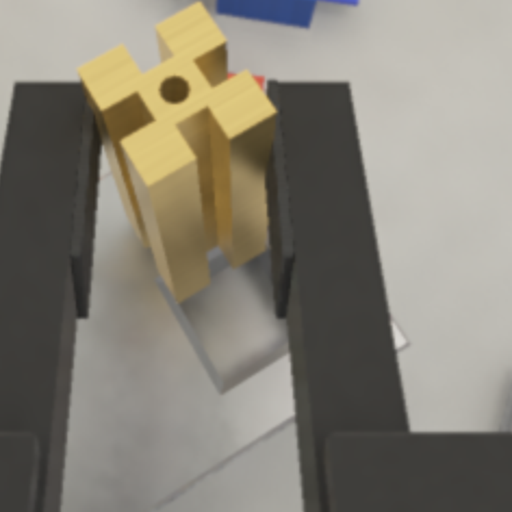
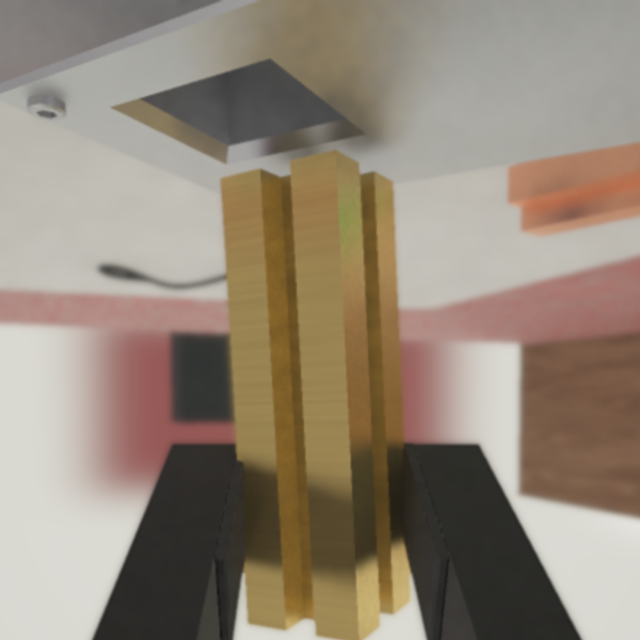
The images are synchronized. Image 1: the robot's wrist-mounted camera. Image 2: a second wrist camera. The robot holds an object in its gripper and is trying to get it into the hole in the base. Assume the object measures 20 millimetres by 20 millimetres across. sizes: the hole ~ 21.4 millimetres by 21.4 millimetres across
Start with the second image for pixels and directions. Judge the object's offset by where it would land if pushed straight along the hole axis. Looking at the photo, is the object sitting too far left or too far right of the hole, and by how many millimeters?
Too far right, 9.6 mm
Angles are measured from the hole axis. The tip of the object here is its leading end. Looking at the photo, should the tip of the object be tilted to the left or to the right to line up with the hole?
To the right.
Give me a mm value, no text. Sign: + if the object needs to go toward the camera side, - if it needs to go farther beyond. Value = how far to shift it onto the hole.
12.3
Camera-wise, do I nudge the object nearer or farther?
nearer
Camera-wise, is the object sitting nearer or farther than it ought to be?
farther
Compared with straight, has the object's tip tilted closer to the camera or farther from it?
Closer to the camera.
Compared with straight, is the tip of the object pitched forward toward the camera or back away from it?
The tip is pitched forward toward the camera.
